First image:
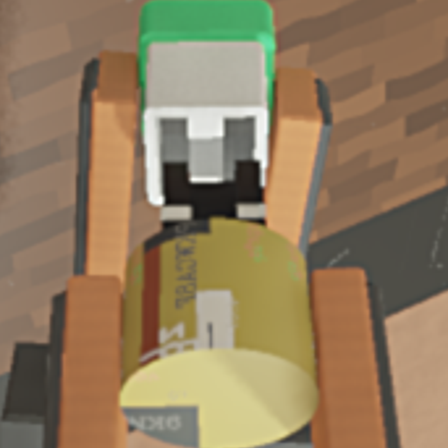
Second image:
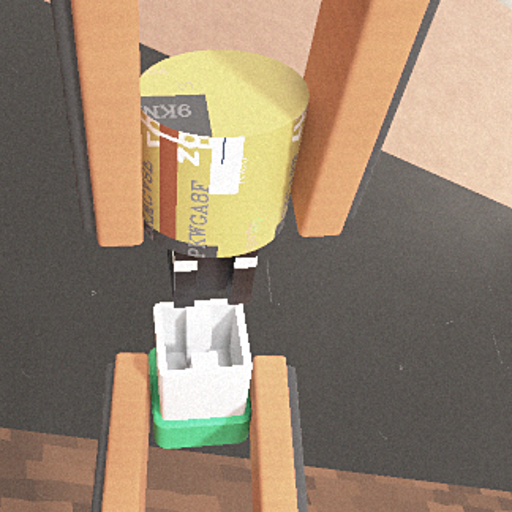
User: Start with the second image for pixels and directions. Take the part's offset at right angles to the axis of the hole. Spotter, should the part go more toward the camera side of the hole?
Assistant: Yes
